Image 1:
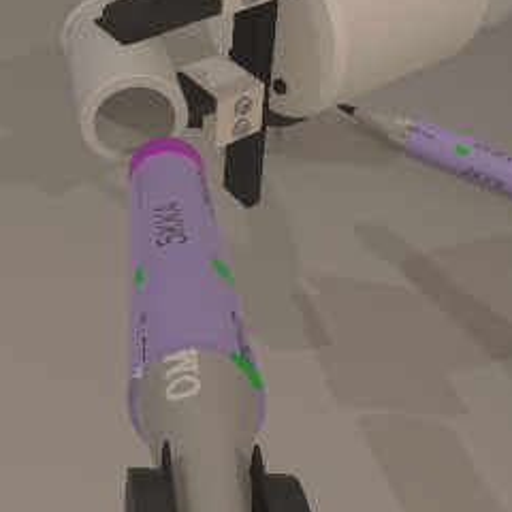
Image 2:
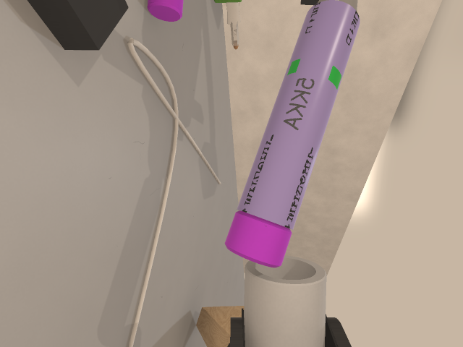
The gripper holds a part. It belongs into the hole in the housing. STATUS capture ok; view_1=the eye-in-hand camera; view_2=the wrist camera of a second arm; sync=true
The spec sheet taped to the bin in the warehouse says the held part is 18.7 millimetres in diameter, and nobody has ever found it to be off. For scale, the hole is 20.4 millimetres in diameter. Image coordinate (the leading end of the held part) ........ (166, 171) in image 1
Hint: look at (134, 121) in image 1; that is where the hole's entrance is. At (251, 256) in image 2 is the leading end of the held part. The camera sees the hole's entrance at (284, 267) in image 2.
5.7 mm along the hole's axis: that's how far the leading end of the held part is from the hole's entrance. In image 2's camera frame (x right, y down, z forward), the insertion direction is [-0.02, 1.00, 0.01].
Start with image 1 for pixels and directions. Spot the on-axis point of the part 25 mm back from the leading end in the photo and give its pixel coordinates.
(171, 214)
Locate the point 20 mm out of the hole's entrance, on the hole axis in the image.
(148, 174)
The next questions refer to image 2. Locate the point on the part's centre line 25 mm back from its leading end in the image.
(277, 182)
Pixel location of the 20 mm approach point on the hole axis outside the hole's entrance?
(286, 208)
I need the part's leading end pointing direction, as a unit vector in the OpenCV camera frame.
[-0.34, 0.93, -0.13]
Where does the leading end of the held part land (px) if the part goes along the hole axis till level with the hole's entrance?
(251, 274)
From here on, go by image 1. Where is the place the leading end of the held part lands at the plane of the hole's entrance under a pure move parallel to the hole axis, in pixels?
(162, 157)
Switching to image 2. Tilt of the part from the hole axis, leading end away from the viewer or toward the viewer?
Toward
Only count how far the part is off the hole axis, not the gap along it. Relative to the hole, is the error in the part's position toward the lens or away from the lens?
Toward the lens
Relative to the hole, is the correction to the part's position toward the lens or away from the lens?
Away from the lens
